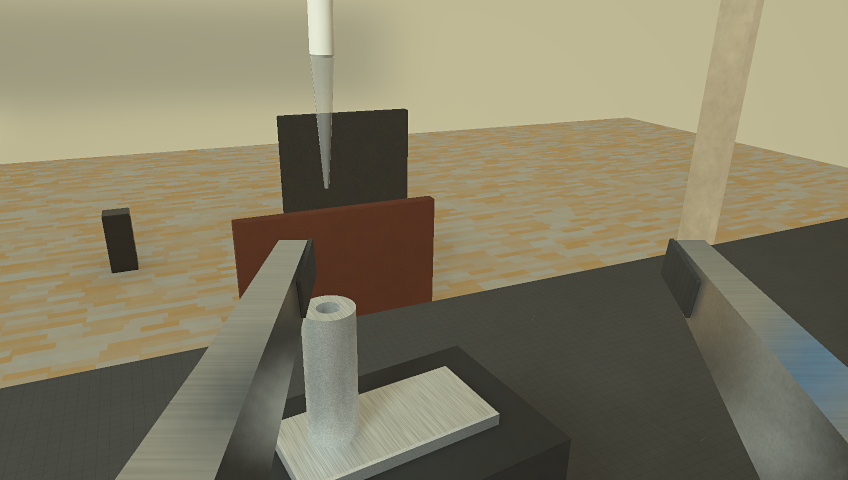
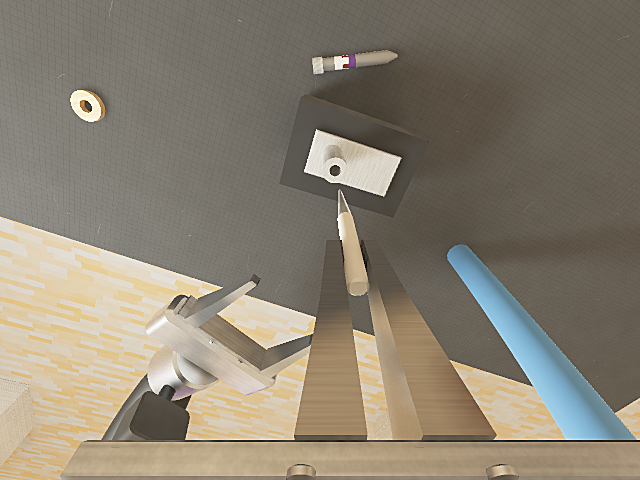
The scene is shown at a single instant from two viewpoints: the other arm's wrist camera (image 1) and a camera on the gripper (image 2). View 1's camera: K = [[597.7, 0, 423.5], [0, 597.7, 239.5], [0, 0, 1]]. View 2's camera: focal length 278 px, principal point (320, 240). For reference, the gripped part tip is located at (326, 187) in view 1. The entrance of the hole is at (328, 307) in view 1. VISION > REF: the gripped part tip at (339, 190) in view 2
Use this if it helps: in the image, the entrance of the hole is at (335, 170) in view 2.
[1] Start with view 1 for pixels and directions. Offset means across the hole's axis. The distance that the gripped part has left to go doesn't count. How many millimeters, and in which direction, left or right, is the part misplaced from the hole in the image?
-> 1.4 mm, right
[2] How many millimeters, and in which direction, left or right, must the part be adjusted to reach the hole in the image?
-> 1.4 mm, left
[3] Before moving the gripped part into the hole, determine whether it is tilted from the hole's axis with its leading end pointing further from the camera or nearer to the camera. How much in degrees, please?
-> 0 degrees
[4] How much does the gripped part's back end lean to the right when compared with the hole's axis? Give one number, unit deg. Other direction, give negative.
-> 0
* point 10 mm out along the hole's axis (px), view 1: (327, 284)
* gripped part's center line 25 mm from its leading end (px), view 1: (324, 118)
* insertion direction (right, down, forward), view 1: [-0.02, 0.93, 0.36]
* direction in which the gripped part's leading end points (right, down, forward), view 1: [-0.03, 0.93, 0.37]
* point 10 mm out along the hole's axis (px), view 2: (335, 173)
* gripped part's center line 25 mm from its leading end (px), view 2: (342, 204)
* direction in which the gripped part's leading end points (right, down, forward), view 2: [0.00, -0.49, 0.87]
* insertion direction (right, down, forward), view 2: [0.00, -0.48, 0.88]
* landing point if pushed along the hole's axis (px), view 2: (336, 171)
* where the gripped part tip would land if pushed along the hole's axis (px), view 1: (331, 307)
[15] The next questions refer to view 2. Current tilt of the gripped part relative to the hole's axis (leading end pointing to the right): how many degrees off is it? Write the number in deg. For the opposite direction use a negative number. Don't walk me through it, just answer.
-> 0
